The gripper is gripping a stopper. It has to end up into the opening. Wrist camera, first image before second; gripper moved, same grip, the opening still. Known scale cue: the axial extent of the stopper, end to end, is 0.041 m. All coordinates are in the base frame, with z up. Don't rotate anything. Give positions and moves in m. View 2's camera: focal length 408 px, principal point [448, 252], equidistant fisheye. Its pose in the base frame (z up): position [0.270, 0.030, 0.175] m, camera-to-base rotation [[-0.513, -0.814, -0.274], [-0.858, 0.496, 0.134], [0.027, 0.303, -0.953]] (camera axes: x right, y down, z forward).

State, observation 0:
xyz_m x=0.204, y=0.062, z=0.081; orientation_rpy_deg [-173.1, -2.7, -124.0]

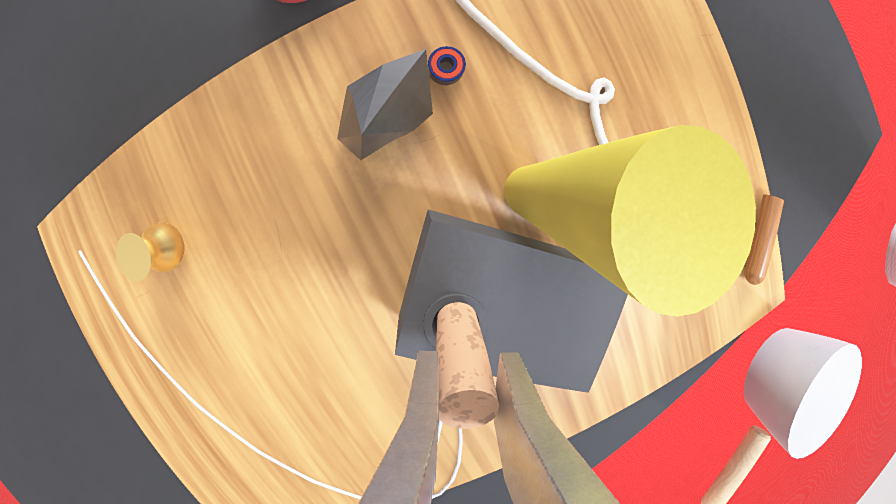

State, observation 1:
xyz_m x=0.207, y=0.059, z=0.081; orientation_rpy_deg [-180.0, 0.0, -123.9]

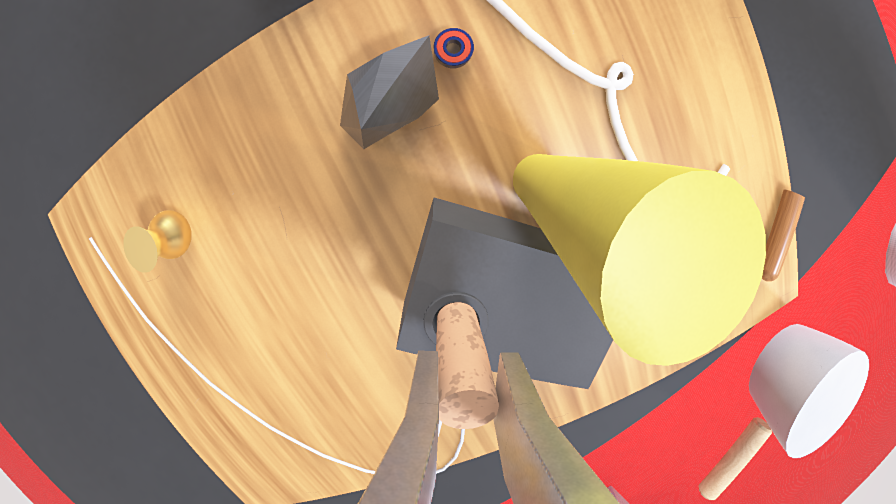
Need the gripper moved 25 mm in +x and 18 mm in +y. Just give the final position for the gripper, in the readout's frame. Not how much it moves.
x=0.232, y=0.077, z=0.081
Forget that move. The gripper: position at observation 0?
x=0.204, y=0.062, z=0.081
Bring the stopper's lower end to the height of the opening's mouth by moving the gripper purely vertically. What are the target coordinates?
x=0.207, y=0.059, z=0.077
